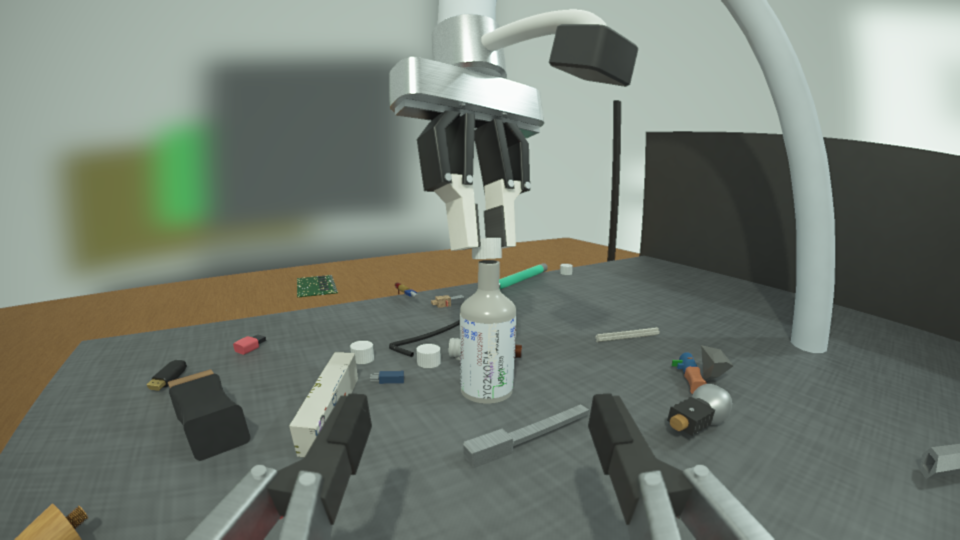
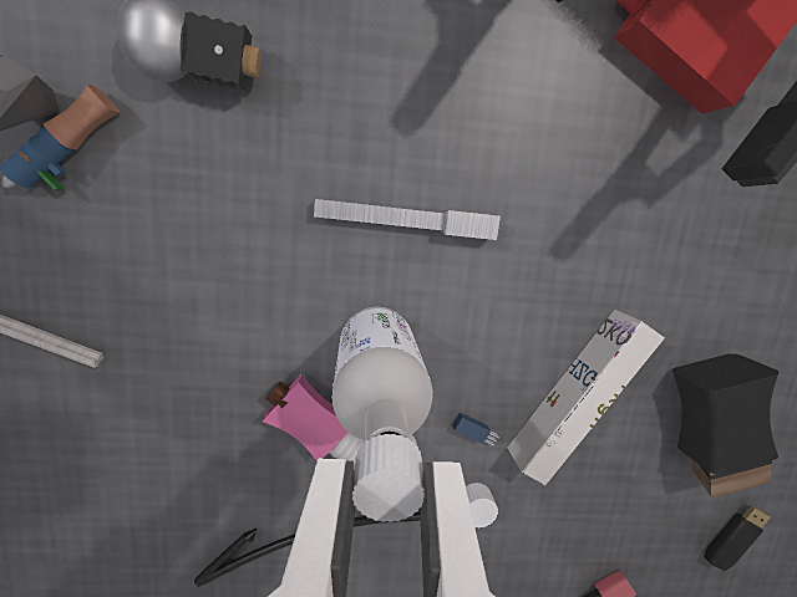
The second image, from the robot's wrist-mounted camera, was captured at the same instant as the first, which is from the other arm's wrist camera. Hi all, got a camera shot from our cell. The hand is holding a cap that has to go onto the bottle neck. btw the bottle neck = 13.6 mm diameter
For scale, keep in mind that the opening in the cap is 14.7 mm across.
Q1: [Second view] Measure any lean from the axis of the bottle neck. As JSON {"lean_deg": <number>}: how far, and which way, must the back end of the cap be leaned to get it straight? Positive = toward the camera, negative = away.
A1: {"lean_deg": 10}
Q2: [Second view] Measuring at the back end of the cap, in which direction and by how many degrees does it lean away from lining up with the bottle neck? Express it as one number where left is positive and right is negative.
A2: +5°
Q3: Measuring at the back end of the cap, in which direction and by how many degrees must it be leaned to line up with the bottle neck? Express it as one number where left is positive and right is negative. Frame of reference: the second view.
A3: -5°
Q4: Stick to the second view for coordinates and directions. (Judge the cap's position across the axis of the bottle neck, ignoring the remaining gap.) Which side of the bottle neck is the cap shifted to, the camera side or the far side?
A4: The far side, 2.2 mm.
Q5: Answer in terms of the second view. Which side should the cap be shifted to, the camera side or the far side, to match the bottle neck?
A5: The camera side, 2.2 mm.
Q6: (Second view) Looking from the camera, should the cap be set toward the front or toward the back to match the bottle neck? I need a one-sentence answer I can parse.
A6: It should be set toward the front.
